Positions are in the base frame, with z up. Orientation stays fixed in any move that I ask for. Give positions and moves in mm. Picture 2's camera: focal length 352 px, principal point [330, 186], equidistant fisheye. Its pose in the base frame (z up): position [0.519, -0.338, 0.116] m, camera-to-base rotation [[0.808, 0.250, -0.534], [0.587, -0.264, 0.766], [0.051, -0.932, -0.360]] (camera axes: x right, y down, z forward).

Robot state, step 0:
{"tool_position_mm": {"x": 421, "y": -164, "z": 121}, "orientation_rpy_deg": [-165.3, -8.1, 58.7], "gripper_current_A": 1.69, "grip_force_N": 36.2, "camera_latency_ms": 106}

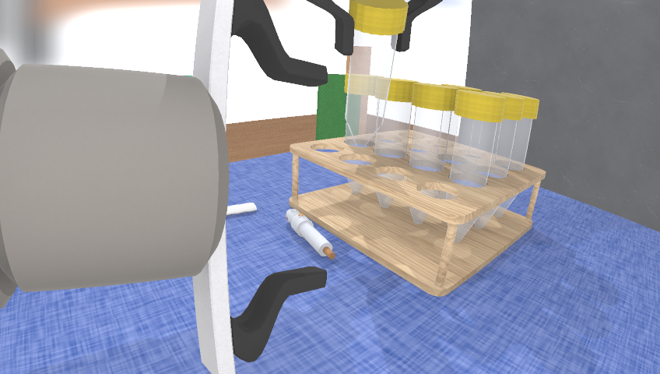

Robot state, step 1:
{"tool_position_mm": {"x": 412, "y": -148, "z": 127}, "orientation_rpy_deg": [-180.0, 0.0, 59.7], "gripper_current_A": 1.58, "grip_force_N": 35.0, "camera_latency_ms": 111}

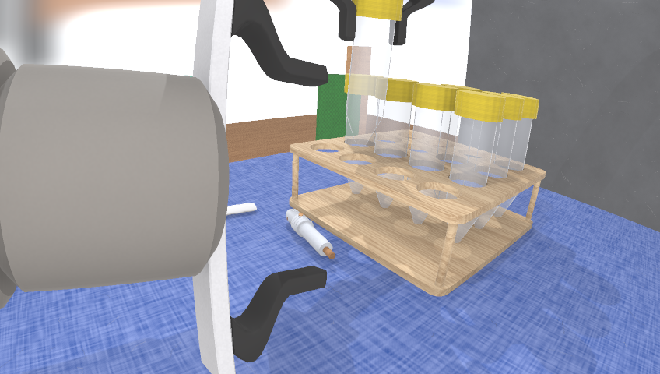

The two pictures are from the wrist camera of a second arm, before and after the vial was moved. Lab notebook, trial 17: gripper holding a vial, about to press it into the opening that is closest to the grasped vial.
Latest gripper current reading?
1.58 A
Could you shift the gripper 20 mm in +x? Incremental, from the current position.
{"x": 20, "y": 0, "z": 0}
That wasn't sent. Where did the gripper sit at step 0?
{"x": 421, "y": -164, "z": 121}
